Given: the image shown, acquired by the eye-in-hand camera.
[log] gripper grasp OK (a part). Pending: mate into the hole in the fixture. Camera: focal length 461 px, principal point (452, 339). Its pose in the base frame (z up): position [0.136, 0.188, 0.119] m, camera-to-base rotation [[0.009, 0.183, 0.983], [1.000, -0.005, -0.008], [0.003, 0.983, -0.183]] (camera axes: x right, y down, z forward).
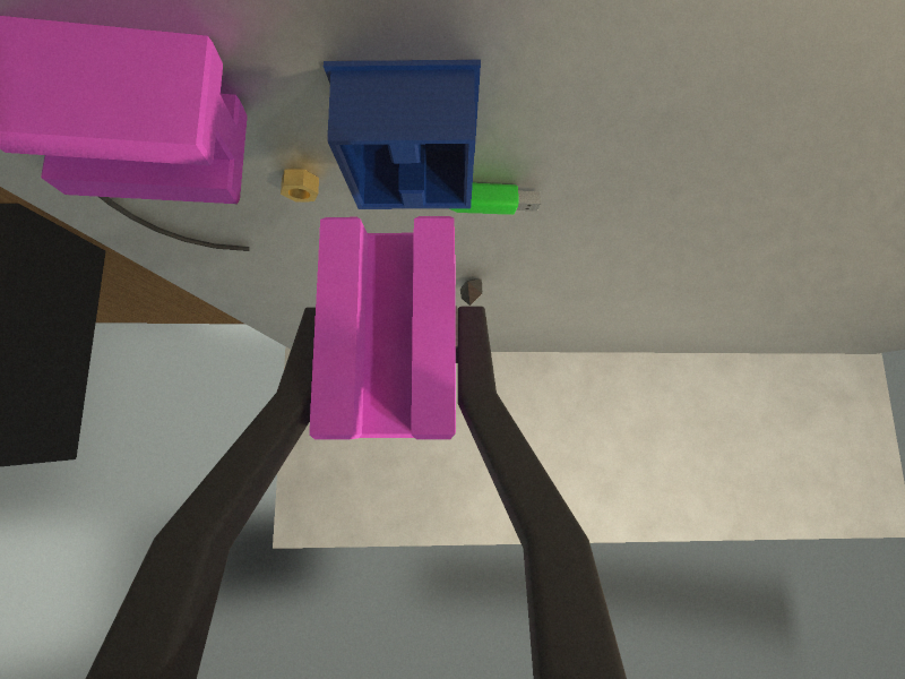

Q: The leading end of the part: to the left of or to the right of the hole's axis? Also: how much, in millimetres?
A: left, 3.9 mm
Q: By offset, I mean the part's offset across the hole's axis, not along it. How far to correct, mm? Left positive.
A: -3.9 mm
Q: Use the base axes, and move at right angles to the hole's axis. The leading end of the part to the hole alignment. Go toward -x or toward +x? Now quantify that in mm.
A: +x, 20.8 mm
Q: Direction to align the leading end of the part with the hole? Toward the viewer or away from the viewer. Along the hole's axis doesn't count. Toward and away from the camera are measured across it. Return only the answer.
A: away
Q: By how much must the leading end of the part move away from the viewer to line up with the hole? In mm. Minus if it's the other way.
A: 20.4
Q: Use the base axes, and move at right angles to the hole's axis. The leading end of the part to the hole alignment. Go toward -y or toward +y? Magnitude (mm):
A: +y, 1.4 mm
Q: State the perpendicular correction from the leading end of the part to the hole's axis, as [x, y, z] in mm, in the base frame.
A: [20.8, 1.4, 0.0]
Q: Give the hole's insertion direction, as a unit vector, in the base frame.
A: [0.00, 0.00, -1.00]
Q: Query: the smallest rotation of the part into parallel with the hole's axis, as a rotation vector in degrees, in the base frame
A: [0, 0, 0]
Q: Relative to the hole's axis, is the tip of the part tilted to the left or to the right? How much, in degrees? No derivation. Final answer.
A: 0.0°
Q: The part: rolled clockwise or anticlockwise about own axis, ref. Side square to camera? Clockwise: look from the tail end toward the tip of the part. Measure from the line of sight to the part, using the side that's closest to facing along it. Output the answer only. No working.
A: anticlockwise
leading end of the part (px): (396, 240)
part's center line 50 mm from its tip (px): (393, 399)
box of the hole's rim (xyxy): [342, 145, 465, 205]
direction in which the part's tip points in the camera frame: [0.00, -0.98, 0.18]
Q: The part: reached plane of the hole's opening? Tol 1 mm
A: no
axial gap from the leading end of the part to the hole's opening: 33.1 mm
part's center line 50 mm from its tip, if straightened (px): (392, 399)
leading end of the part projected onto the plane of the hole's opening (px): (398, 146)
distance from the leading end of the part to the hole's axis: 20.8 mm
